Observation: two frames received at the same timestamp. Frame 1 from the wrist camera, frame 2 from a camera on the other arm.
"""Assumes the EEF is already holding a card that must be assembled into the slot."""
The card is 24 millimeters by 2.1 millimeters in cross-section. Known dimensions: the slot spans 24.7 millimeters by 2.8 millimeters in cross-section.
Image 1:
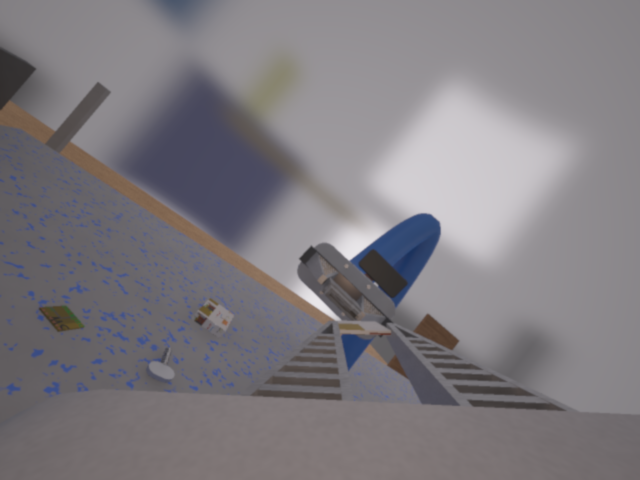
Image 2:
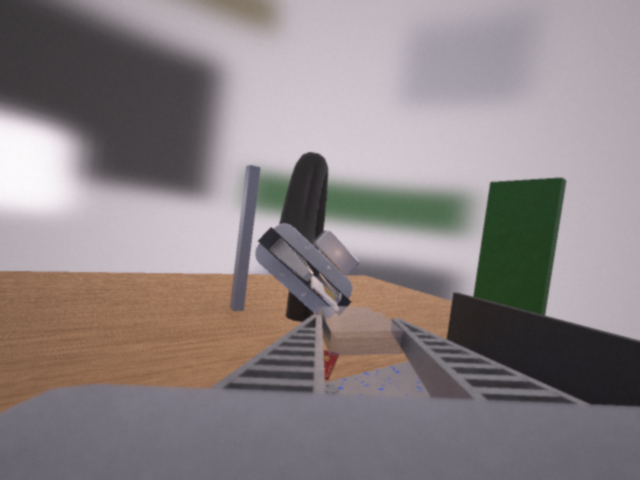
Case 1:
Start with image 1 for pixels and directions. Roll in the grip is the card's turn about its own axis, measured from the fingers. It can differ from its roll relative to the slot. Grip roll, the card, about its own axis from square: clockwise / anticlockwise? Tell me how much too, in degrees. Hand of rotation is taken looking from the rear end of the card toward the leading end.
0.2 degrees anticlockwise
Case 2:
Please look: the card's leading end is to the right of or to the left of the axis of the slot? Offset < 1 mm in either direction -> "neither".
right
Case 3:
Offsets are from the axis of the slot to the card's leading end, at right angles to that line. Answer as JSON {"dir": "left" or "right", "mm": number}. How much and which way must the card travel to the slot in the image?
{"dir": "left", "mm": 3.9}
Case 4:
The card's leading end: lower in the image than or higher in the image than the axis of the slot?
lower
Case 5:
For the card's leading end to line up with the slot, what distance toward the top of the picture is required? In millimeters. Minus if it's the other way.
3.2
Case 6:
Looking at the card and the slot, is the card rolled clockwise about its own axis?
no
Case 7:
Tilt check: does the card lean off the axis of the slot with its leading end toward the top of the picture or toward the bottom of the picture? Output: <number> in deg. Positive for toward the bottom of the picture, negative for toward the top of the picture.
7.8
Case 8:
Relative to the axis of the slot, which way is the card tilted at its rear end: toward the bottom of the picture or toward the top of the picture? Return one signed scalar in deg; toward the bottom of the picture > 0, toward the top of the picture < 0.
-7.8
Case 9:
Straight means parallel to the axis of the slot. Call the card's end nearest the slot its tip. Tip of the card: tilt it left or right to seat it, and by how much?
Right by 2.2°
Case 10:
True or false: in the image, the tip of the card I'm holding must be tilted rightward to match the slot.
True
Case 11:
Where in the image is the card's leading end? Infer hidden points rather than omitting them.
(354, 322)
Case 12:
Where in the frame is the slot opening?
(343, 306)
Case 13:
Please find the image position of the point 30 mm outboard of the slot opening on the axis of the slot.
(347, 317)
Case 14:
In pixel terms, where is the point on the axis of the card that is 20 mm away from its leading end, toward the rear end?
(360, 328)
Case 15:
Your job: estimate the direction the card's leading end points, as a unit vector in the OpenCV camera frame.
[-0.03, 0.15, 0.99]
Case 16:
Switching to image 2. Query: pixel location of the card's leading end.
(325, 299)
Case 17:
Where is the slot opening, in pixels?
(342, 312)
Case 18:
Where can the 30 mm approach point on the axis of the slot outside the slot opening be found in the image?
(332, 299)
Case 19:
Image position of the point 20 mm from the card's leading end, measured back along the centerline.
(322, 289)
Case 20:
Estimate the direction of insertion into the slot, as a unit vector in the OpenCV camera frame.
[0.15, 0.04, -0.99]
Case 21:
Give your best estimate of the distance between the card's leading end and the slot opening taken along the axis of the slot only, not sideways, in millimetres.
29.7
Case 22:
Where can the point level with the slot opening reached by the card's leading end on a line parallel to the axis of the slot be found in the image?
(334, 311)
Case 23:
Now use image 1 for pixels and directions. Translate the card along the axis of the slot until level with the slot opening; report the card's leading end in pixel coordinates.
(349, 310)
